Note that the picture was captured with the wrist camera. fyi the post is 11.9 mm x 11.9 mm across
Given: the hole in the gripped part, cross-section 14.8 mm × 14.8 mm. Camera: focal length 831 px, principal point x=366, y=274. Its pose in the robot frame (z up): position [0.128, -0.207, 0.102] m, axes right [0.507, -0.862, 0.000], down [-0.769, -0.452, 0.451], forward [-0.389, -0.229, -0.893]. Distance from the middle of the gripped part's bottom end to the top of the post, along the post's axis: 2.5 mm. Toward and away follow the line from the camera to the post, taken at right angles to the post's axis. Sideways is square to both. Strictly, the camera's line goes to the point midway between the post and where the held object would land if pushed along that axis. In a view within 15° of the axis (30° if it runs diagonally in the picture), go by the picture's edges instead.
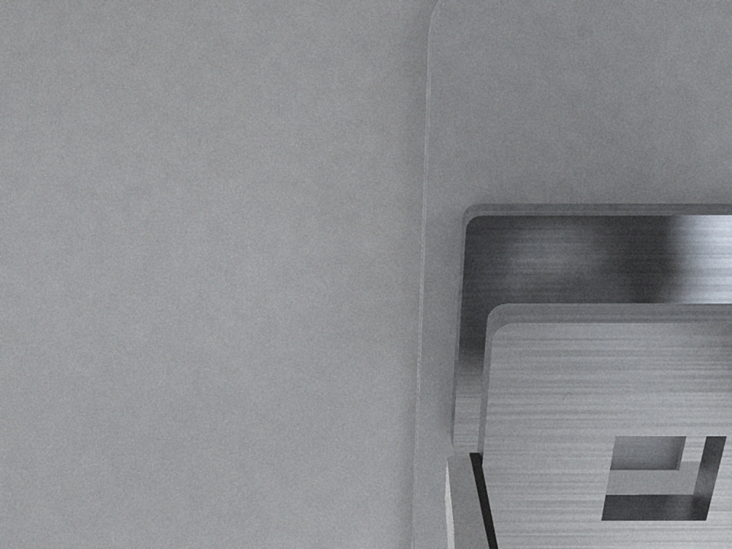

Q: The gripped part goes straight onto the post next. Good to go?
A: Yes. It's lined up and straight, so push it straight on.

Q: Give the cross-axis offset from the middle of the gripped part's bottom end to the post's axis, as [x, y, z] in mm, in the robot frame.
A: [0.3, -0.2, 0.0]

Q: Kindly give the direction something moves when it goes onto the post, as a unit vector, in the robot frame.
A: [0.00, 0.00, -1.00]

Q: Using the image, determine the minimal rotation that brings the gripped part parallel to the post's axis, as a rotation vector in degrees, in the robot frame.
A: [0, 0, 0]

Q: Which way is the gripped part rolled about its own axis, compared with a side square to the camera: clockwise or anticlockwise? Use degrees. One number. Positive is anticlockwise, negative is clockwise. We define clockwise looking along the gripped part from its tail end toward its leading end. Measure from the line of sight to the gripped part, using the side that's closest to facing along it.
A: -28

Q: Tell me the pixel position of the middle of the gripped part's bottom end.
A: x=650, y=454

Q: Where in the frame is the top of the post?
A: x=647, y=442

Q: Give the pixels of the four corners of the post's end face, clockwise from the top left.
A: x=617, y=414, x=687, y=414, x=676, y=469, x=608, y=469

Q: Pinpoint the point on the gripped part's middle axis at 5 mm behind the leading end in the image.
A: x=661, y=478

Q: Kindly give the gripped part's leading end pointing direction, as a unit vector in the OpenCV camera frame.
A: [0.00, -0.45, 0.89]

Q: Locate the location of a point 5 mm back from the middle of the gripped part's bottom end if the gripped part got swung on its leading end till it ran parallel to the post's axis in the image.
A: x=661, y=478

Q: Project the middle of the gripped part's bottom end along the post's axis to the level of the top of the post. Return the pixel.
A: x=645, y=443
